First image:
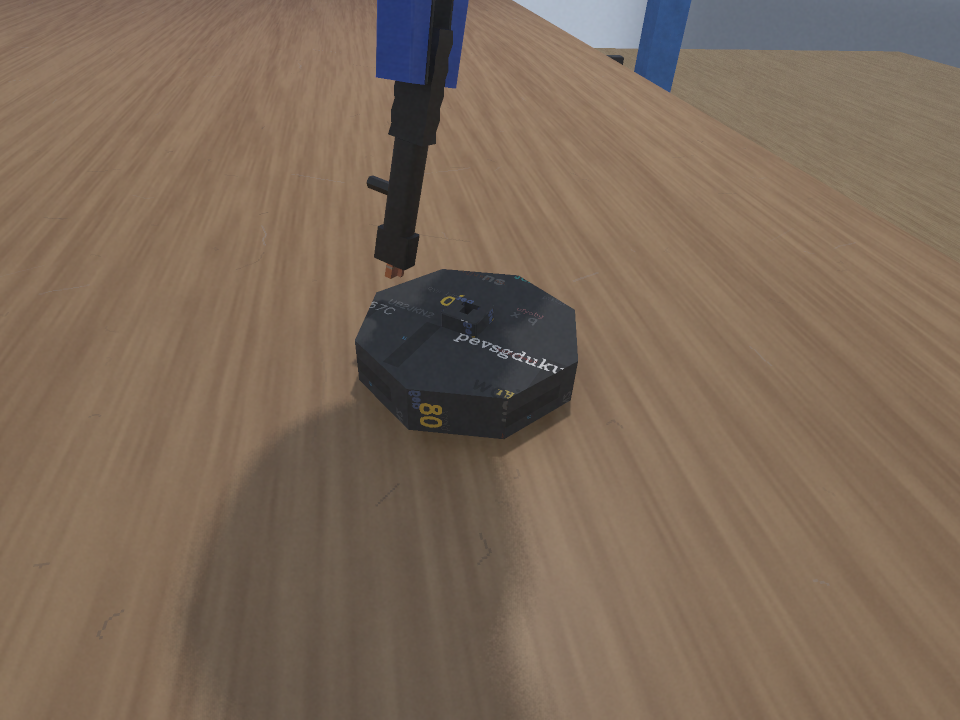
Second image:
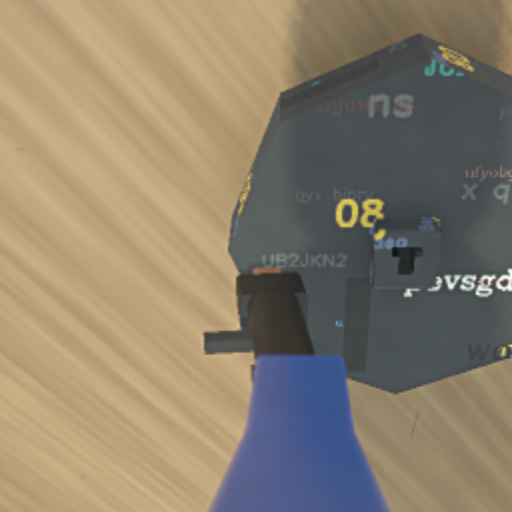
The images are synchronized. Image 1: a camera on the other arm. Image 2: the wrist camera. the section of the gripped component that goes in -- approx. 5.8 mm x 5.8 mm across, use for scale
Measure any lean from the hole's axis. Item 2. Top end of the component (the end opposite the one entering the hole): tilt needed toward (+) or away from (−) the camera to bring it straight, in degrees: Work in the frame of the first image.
5°
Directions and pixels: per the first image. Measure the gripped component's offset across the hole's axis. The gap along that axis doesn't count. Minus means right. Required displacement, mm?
-26.5 mm
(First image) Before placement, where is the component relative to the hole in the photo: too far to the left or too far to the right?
It's too far to the left.
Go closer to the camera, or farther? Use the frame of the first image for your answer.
Closer.
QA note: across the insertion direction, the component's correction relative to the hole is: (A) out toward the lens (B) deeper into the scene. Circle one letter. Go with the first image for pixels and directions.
A
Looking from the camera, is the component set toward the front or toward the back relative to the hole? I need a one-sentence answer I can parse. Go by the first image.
It is set toward the back.
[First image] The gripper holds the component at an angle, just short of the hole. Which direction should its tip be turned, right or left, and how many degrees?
Right, 10 degrees
